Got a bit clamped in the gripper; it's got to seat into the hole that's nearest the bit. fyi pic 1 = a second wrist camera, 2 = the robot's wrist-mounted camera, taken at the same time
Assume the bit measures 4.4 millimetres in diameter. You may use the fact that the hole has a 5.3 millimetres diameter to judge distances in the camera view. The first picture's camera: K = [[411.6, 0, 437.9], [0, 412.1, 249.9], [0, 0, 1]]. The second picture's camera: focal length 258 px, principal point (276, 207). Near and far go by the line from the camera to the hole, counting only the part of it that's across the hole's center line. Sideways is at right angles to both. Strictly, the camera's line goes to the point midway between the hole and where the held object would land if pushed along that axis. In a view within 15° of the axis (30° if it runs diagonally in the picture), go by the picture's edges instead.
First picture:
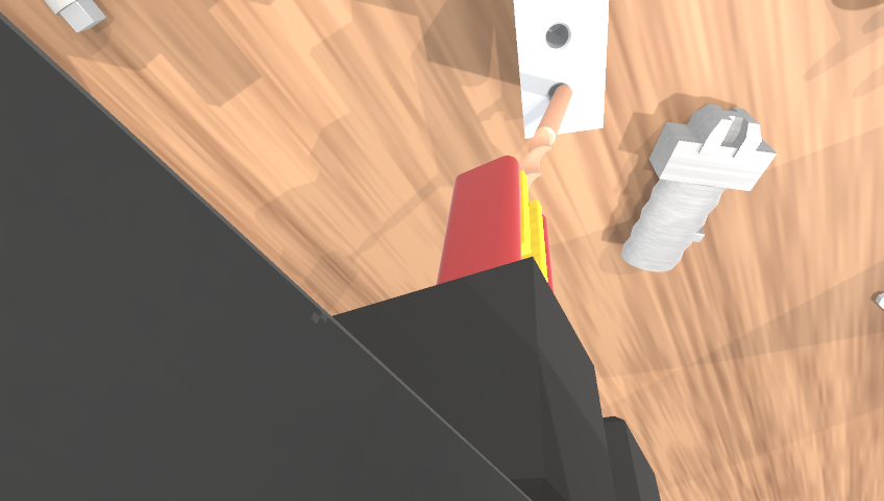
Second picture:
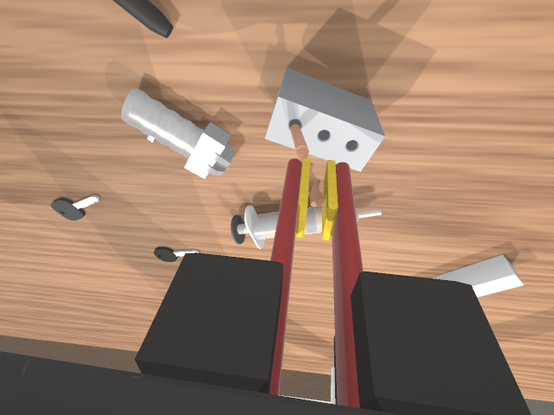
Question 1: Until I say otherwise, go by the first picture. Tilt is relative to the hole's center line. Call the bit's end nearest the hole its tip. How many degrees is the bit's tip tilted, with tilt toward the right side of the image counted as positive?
12°
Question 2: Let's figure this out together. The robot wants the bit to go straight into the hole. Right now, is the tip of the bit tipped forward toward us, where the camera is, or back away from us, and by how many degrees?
Back away from us, 7 degrees.
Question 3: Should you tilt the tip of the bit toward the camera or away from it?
toward
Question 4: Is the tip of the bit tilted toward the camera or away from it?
away
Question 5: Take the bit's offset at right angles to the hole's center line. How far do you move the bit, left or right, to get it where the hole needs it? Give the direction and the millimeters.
1.2 mm left
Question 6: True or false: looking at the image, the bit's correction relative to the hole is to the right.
False
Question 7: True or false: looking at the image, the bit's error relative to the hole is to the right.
True
